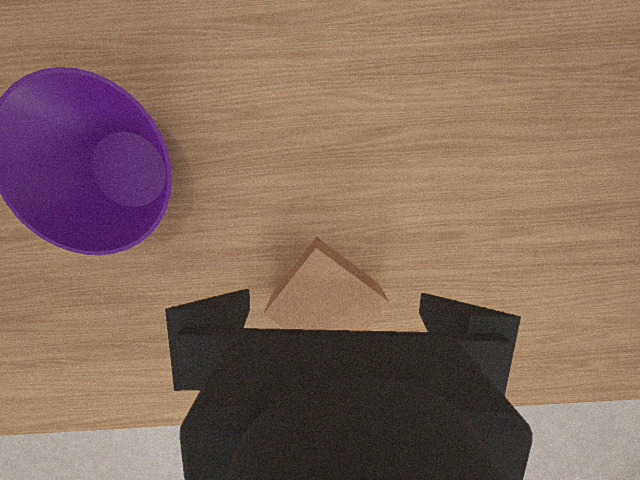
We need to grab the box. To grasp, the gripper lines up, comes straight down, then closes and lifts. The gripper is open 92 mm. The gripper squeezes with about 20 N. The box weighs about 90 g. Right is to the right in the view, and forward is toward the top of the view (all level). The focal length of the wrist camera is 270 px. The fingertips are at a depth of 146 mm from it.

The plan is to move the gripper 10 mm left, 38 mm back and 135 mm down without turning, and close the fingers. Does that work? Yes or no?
No
